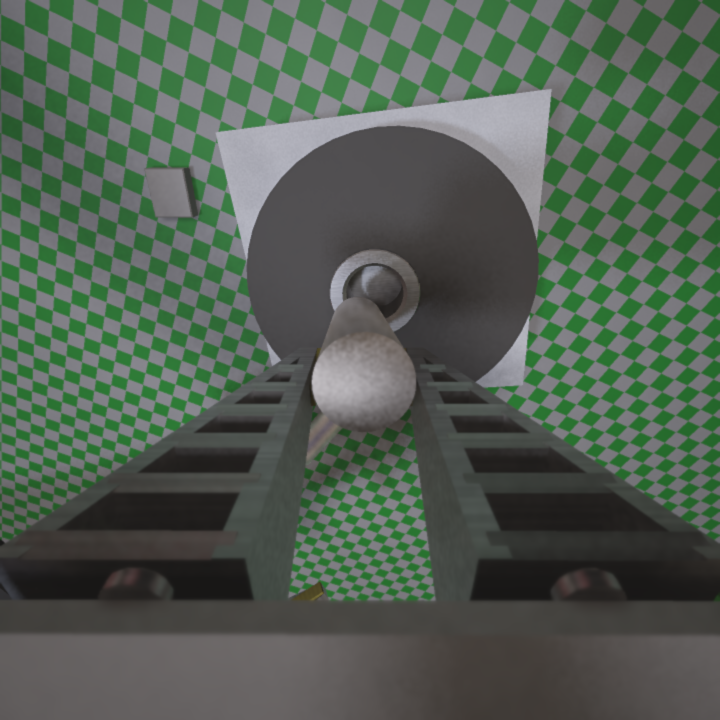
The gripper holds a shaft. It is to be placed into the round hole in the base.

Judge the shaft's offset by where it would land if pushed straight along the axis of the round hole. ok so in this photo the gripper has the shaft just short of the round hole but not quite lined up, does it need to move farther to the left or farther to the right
farther to the right
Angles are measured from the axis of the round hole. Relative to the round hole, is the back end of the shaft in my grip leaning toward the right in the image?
Yes
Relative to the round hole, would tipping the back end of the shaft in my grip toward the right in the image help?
No
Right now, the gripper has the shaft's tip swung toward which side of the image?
Left
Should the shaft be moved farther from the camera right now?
No
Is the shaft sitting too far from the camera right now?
Yes
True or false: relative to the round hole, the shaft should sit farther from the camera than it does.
False
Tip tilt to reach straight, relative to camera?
16.2° toward the camera.
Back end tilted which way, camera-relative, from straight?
Toward the camera.
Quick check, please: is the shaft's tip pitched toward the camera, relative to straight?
No
